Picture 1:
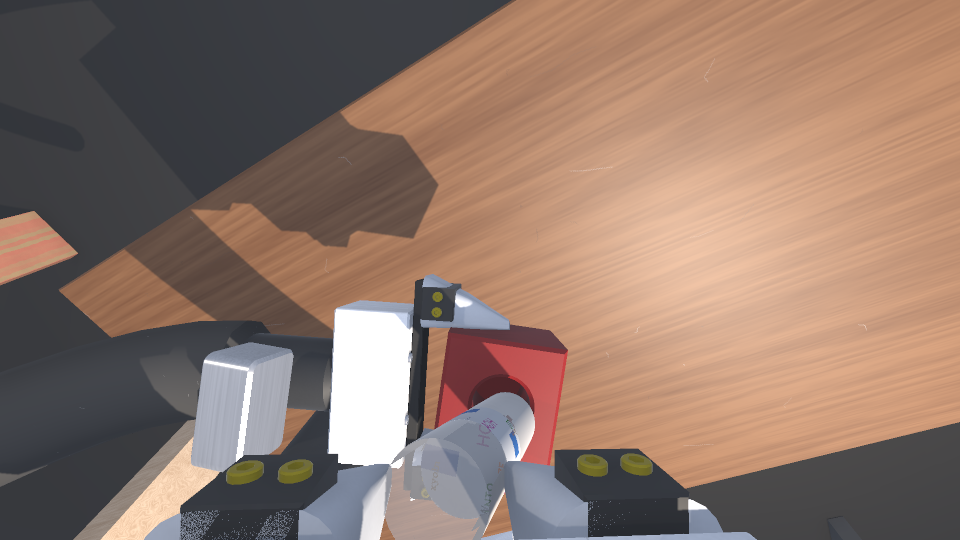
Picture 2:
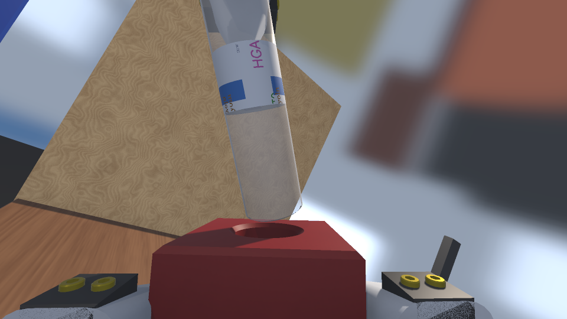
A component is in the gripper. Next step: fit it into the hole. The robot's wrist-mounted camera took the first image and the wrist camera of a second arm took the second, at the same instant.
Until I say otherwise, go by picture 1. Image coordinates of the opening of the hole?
[501, 407]
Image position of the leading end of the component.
[506, 421]
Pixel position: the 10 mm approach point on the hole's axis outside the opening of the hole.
[502, 415]
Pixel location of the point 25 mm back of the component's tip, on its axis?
[495, 433]
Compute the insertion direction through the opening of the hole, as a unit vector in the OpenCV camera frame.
[0.01, -0.04, 1.00]
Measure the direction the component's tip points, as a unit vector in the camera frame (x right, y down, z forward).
[0.25, 0.19, 0.95]
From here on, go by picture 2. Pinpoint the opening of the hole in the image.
[267, 229]
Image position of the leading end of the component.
[274, 209]
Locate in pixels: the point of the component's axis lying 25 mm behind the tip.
[264, 157]
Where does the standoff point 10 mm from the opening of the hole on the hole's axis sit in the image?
[268, 206]
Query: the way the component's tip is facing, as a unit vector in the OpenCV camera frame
[0.17, 0.97, 0.17]
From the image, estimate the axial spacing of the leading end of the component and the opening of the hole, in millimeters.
8
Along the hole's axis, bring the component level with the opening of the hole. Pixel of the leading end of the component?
[274, 228]
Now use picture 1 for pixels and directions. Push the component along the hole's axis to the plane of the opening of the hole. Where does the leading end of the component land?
[505, 413]
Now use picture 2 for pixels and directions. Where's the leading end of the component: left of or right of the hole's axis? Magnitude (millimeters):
3 mm right
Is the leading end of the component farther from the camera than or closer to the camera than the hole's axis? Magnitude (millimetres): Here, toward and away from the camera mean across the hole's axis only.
3 mm farther
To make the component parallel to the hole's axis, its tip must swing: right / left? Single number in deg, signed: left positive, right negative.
12
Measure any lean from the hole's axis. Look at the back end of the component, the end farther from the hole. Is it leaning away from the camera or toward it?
Toward it
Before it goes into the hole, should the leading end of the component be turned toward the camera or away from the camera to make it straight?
toward
